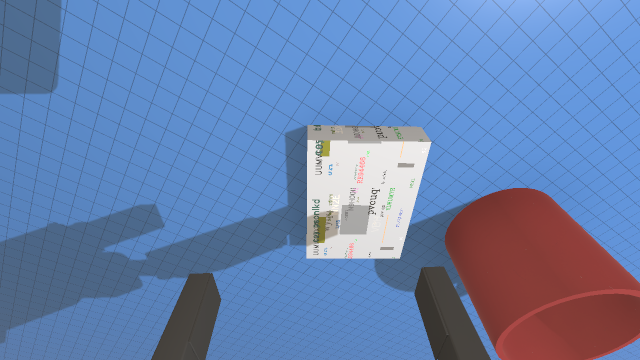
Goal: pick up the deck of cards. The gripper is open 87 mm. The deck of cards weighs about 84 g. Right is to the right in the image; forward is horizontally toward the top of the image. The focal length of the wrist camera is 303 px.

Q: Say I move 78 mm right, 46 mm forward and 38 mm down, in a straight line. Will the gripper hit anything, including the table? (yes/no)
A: no

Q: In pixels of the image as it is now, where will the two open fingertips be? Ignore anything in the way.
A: (391, 148) and (581, 143)
